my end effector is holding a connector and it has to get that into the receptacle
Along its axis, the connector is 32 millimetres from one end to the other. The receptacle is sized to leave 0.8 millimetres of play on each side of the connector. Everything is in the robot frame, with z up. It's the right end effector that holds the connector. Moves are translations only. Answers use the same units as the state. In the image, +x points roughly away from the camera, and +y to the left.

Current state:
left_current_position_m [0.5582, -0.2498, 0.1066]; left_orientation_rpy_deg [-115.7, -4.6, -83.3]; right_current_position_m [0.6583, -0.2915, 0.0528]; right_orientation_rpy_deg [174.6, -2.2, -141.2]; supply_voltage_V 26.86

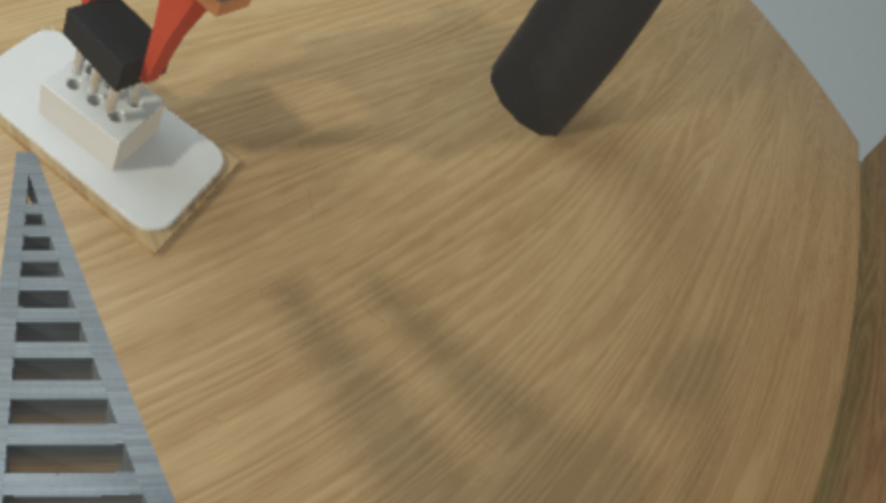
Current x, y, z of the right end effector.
[0.6583, -0.2915, 0.0528]
